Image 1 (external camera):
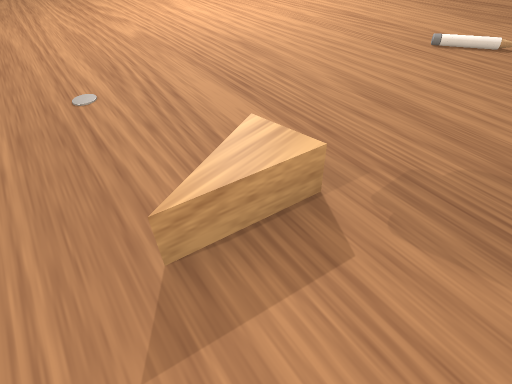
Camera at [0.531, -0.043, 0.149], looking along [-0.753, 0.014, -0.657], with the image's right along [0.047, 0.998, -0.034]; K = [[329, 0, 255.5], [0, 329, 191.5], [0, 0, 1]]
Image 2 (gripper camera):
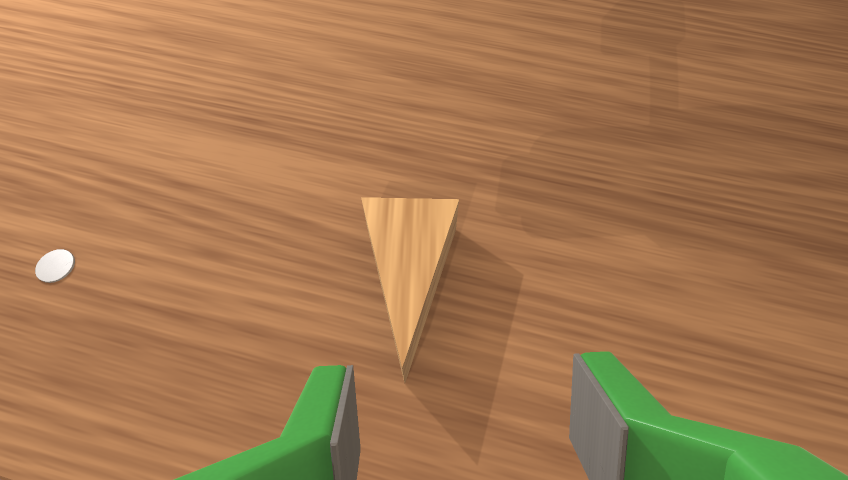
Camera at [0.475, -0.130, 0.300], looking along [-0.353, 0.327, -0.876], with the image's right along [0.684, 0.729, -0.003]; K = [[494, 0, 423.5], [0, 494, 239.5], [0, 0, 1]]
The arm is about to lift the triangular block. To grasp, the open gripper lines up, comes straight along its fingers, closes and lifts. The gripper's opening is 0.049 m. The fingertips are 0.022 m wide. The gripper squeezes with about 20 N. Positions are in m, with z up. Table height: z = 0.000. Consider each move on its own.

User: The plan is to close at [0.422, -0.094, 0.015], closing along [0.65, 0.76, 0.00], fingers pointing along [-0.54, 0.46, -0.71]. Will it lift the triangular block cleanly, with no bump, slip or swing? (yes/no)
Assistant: yes

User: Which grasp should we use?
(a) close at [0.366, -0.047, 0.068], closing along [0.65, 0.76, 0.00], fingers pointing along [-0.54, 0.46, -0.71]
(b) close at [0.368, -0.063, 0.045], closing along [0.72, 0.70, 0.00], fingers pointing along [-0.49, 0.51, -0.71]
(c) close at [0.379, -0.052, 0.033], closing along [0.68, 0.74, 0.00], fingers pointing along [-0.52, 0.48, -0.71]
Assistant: (c)

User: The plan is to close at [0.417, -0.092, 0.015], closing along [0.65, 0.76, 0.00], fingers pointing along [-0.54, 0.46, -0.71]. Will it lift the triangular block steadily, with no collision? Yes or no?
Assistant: Yes

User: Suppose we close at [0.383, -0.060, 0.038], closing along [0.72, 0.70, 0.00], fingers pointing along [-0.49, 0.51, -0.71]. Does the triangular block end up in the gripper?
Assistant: Yes.
